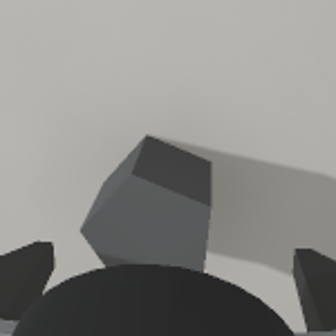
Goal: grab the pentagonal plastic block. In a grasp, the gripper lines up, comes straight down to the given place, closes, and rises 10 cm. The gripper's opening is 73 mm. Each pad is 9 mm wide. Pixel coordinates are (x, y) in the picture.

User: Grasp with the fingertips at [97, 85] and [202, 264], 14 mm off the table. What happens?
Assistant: It's held firmly, and lifts cleanly.
